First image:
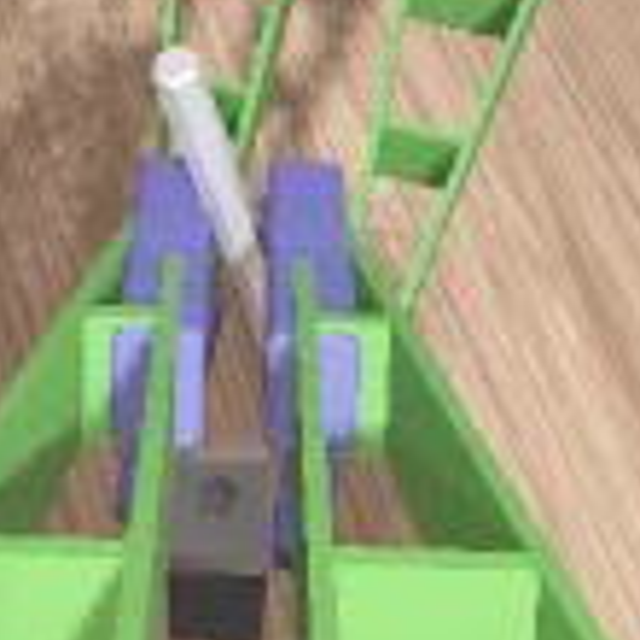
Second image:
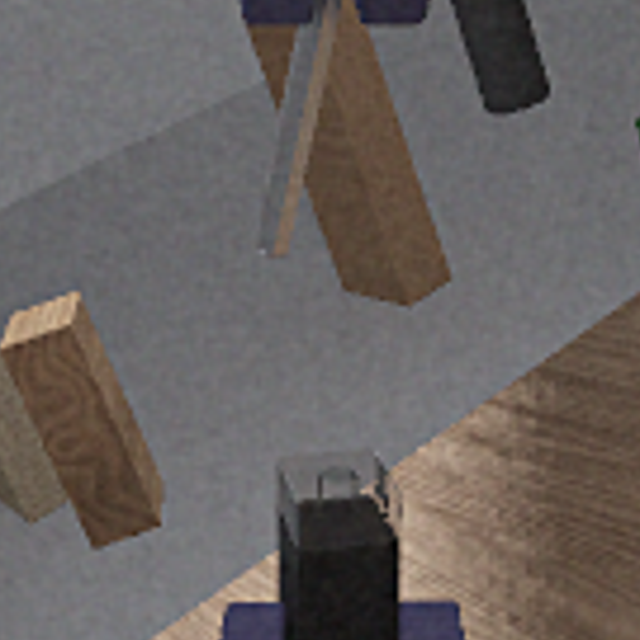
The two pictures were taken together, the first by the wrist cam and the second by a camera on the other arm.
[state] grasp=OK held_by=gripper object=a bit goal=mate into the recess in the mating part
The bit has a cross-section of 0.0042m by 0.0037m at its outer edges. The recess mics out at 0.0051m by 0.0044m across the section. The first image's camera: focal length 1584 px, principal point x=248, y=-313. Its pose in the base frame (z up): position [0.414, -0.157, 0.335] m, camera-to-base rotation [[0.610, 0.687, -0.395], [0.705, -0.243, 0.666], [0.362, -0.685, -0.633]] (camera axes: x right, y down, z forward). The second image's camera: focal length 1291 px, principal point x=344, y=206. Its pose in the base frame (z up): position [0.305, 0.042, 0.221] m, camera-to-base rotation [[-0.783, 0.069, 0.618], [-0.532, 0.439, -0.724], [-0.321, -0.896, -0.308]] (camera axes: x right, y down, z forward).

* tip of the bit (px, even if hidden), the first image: x=297, y=386
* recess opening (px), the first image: x=218, y=495
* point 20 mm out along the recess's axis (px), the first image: x=220, y=426
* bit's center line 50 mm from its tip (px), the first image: x=204, y=142
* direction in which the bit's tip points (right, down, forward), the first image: [0.19, 0.72, 0.67]
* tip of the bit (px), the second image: x=269, y=252
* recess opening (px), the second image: x=338, y=473
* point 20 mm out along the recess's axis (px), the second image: x=339, y=315
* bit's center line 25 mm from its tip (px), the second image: x=315, y=33
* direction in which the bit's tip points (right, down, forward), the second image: [-0.21, 0.96, 0.18]
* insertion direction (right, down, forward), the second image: [-0.01, 0.97, 0.23]
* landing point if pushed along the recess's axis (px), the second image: x=269, y=484
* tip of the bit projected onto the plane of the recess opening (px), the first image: x=288, y=487
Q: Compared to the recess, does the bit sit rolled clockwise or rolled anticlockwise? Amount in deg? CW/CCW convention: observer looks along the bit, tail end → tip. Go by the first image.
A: Unclear from this view: somewhere between 26° clockwise and 11° anticlockwise. I'd look again from closer, or from another side.
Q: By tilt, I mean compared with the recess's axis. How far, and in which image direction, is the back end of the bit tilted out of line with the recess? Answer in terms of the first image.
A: 12° to the left
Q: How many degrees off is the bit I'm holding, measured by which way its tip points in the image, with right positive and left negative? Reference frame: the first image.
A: 12°
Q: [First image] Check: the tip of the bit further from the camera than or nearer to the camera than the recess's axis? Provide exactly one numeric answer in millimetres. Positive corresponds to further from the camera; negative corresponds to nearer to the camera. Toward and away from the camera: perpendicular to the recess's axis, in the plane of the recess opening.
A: 1
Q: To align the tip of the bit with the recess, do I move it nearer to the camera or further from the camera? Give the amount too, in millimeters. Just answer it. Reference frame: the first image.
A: nearer, 1 mm
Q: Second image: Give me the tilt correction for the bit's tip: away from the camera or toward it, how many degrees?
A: Away from the camera, 2°
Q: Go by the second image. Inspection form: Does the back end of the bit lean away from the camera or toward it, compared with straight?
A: The back end leans 2° away from the camera.
